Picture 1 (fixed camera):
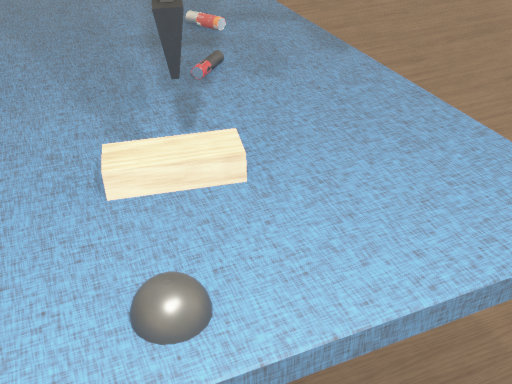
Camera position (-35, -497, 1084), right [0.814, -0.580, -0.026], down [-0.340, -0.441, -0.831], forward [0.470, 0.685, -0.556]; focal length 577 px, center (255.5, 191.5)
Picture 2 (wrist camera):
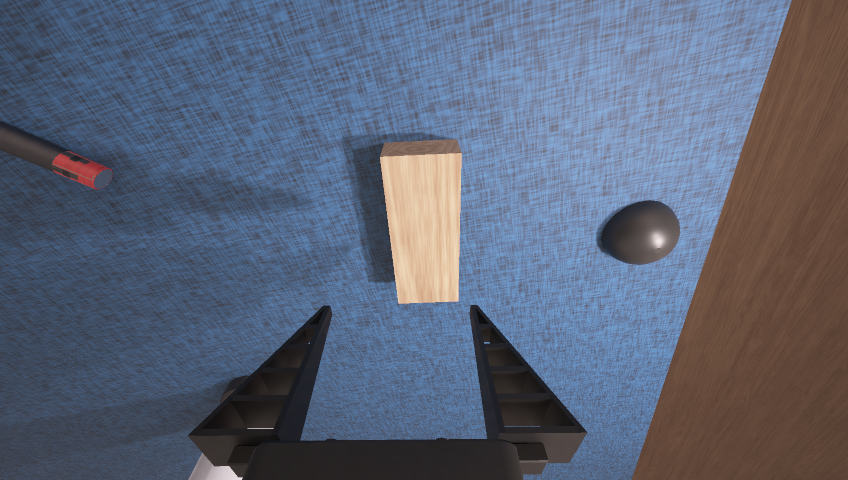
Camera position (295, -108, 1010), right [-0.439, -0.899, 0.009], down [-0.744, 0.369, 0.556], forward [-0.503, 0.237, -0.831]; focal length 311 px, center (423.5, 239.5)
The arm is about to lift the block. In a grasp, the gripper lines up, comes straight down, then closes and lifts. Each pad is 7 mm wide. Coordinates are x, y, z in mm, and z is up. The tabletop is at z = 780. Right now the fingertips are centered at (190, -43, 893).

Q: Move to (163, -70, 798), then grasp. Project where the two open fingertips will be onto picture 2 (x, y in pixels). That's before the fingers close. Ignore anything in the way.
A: (405, 232) and (497, 232)

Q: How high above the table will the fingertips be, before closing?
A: 18 mm

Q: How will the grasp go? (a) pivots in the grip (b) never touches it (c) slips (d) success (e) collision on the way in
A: e

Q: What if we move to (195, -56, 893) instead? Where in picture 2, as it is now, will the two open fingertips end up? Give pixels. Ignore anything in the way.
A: (345, 294) and (489, 294)

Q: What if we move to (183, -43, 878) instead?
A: (343, 297) and (470, 296)

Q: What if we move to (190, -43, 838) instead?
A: (350, 250) and (459, 250)
